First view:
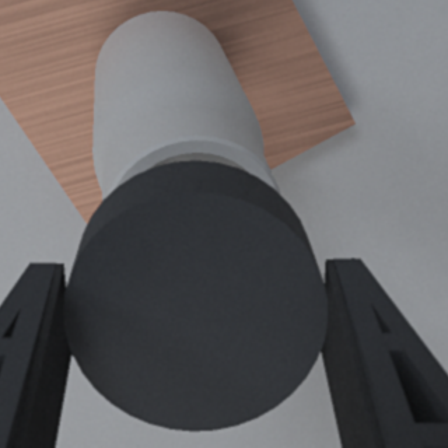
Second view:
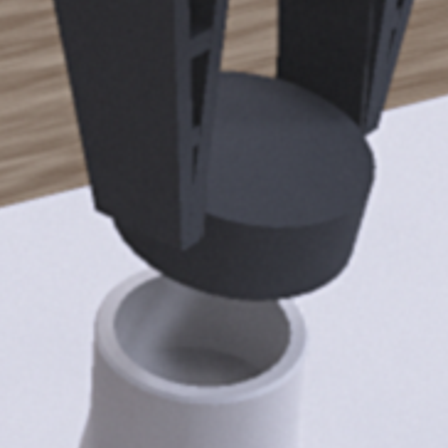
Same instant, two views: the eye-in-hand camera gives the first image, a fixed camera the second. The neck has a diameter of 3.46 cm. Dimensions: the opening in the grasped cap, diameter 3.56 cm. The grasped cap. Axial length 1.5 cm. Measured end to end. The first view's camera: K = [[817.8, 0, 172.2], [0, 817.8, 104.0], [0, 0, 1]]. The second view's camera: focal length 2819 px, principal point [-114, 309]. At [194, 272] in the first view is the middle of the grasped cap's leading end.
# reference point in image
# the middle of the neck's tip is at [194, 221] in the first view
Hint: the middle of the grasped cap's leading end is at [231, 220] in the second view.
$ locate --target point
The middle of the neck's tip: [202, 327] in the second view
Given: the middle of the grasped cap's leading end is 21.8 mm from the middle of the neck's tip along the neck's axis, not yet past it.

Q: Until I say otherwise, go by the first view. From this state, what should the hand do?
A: Swing the grasped cap's tail end 4 degrees right and 6 degrees away from the camera, pivoting on its leading end. Shift the grasped cap 1.8 mm right and 2.6 mm away from the camera. Then push it straight on.
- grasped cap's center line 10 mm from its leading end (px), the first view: [195, 301]
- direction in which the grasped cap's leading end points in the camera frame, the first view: [0.02, -0.25, 0.97]
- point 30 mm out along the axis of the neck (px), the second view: [214, 179]
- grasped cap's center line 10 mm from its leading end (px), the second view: [244, 170]
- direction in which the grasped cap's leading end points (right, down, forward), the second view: [-0.12, 0.75, 0.64]
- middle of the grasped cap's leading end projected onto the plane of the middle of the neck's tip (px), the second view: [221, 327]
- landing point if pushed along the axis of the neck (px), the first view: [182, 211]
